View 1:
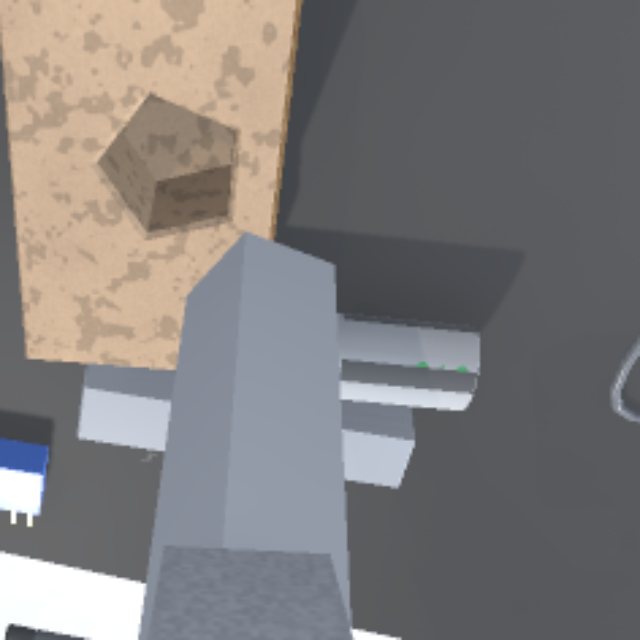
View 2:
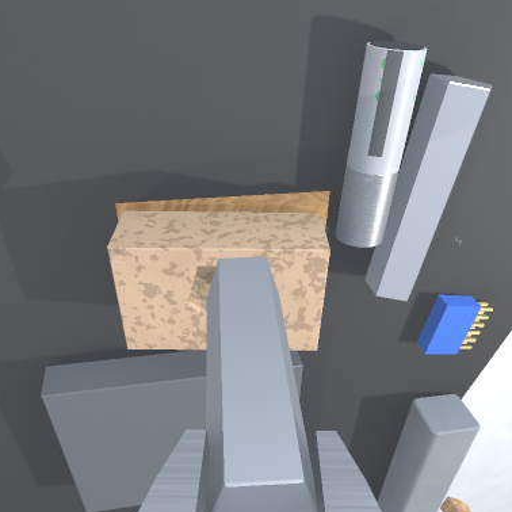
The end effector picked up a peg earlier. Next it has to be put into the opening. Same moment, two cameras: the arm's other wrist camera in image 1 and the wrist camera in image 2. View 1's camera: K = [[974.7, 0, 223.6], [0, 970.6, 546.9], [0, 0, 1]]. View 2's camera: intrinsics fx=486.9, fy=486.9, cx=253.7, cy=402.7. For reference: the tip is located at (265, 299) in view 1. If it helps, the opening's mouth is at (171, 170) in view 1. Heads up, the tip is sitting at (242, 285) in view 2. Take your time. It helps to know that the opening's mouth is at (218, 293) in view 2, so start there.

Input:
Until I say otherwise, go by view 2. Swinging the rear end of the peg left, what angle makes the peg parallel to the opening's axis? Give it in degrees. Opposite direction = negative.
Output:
3.1
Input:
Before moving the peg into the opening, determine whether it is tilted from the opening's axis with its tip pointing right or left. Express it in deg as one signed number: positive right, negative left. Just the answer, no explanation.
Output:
-3.1
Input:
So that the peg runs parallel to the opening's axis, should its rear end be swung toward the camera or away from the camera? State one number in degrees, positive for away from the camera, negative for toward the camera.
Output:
-0.9
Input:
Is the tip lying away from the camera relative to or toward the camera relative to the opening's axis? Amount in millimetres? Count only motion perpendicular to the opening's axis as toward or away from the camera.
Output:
Toward, 18 mm
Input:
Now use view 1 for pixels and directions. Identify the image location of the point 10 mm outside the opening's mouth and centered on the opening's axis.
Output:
(166, 196)
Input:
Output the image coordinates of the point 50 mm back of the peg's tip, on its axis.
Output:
(255, 519)
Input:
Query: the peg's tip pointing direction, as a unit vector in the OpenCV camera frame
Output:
[0.05, -0.73, 0.68]
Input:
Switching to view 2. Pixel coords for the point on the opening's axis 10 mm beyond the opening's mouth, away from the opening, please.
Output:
(217, 307)
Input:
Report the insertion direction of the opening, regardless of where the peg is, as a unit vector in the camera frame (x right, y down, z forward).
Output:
[-0.01, -0.69, 0.73]
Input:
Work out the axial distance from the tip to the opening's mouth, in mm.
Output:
24 mm
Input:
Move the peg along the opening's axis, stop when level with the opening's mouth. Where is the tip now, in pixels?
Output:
(243, 251)
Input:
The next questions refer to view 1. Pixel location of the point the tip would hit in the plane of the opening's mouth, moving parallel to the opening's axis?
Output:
(265, 230)
